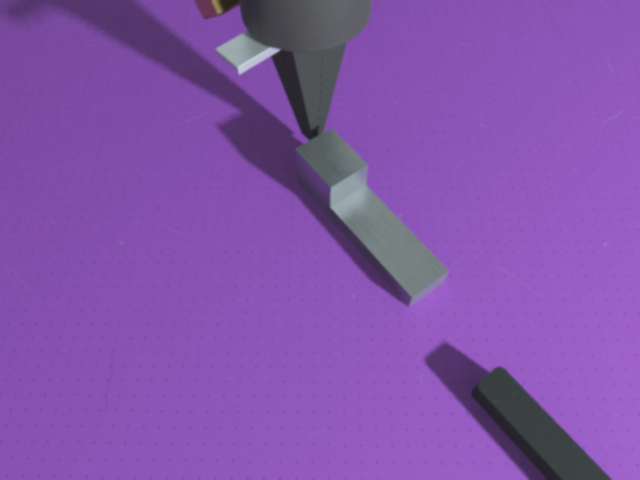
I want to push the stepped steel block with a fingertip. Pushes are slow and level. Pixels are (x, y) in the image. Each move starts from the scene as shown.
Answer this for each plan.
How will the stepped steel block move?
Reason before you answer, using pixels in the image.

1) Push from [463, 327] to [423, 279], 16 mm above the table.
Center of mass: [355, 205]
Looking along the push, its line passes 3 mm right of the center of mass.
That leaves almost no lever to turn it.
Answer: It slides along with almost no turn.

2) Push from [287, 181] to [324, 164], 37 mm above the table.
Center of mass: [355, 205]
Looking along the push, its line passes 32 mm left of the center of mass.
Pushing on the left turns it clockwise.
Answer: It slides, and turns clockwise by about 10° (seen from above).

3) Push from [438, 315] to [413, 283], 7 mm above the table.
Center of mass: [355, 205]
Looking along the push, its line passes 1 mm right of the center of mass.
That leaves almost no lever to turn it.
Answer: It slides along with almost no turn.
